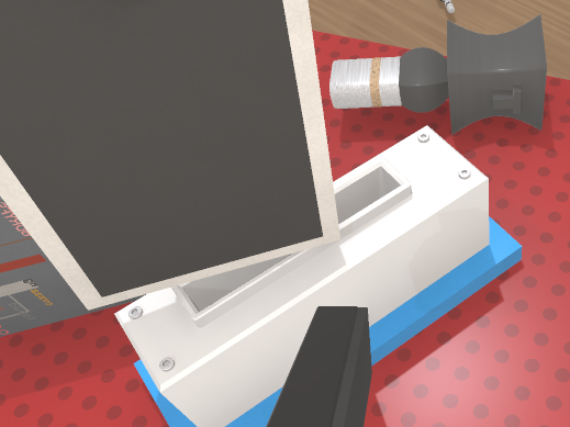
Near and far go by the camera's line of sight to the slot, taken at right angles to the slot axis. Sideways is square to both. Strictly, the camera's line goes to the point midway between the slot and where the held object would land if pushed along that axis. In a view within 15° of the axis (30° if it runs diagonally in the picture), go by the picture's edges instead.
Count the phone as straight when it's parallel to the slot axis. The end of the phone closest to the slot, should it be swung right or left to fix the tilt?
It should be swung right.
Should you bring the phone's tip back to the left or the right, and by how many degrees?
The right, 7°
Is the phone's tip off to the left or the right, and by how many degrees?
The left, 7°
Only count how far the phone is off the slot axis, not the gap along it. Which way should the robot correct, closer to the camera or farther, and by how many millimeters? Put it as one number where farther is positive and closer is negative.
+2 mm
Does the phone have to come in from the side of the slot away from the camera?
No
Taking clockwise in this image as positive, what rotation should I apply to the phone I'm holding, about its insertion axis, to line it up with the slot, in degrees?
-16°
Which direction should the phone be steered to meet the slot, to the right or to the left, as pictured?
It should be steered to the right.
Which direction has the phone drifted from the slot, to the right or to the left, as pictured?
It has drifted to the left.
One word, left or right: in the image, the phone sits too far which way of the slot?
left
